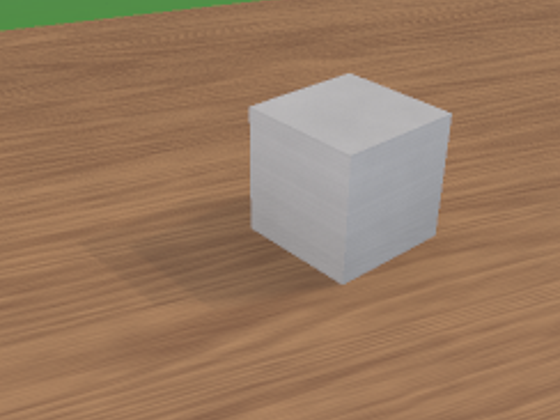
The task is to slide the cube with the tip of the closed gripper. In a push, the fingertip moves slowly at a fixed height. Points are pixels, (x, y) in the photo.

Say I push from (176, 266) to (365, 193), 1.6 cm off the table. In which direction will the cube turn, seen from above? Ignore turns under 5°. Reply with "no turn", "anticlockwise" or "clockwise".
anticlockwise
